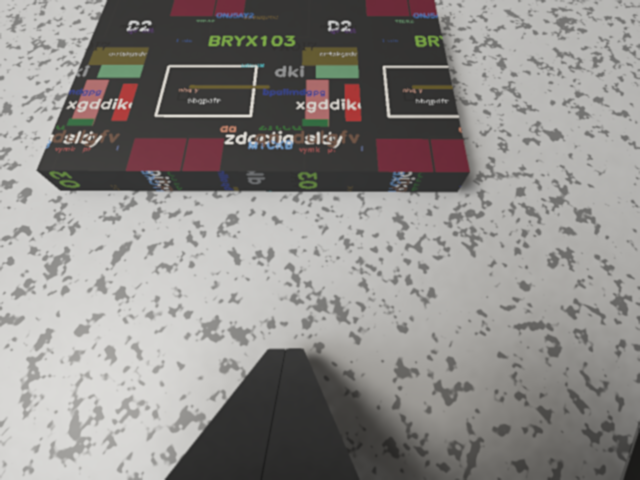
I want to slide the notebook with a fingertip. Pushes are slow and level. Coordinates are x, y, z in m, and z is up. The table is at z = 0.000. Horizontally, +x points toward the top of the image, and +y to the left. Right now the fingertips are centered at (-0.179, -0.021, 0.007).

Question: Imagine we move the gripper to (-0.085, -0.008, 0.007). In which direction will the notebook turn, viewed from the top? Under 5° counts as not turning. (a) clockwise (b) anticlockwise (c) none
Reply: c
